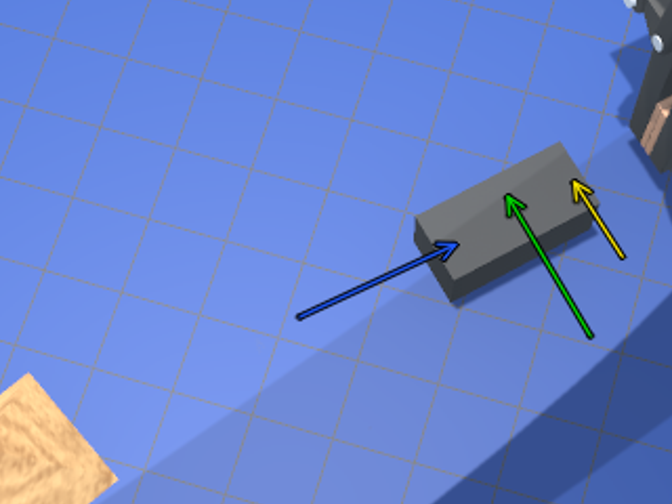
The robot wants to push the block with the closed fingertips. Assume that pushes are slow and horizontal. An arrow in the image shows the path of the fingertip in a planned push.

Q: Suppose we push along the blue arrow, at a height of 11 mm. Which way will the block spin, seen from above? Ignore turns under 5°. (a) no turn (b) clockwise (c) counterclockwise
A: a
